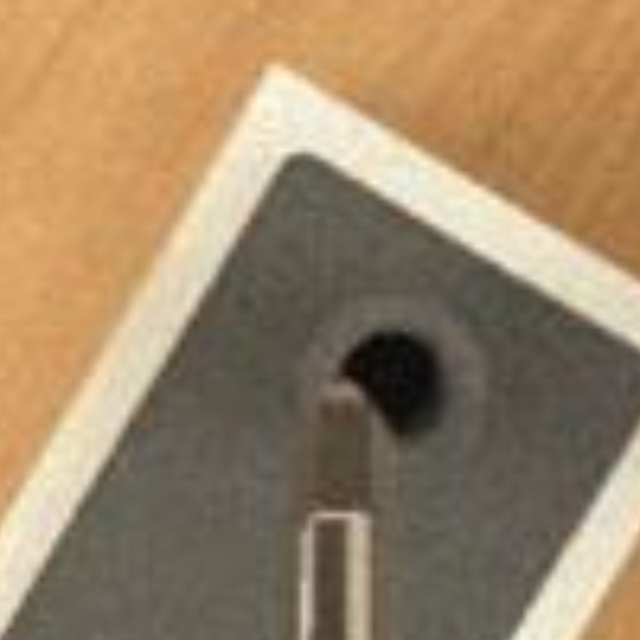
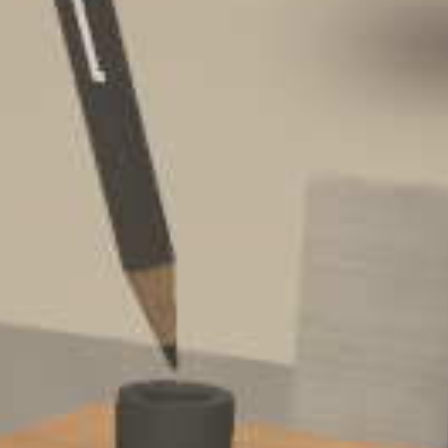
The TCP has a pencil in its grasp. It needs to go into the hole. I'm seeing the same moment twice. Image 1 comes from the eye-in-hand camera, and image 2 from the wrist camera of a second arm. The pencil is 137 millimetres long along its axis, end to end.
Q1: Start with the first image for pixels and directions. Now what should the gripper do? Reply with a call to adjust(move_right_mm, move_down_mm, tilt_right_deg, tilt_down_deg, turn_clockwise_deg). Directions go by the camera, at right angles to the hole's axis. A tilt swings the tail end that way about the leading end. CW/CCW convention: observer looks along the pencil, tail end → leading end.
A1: adjust(3.7, 0.2, 0, -16, 0)
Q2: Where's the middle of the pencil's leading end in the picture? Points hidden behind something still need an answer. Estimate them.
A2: (344, 383)
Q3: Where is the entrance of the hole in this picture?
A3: (391, 385)
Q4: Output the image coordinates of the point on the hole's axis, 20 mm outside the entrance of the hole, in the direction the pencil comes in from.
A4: (393, 396)
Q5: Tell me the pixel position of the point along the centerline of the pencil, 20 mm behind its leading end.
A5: (344, 472)
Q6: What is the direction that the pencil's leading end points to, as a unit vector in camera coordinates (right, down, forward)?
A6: [0.00, -0.34, 0.94]
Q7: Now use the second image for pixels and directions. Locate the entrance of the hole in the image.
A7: (176, 392)
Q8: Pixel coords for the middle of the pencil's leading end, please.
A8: (174, 368)
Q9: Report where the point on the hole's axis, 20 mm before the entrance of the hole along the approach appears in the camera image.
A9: (182, 233)
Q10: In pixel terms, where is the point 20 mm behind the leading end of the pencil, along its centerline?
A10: (136, 215)
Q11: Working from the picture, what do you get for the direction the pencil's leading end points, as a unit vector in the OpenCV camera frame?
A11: [0.21, 0.91, 0.35]
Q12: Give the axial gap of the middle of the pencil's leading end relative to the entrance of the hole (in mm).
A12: 2.3
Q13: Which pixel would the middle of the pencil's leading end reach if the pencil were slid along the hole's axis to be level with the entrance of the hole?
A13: (174, 386)
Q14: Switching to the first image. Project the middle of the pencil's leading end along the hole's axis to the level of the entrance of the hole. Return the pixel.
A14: (344, 382)
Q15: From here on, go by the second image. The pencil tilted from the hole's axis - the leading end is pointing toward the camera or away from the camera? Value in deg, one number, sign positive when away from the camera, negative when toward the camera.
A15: 3
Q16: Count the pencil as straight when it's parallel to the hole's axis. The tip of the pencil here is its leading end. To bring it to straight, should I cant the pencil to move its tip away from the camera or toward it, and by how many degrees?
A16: Tip toward the camera, 3°
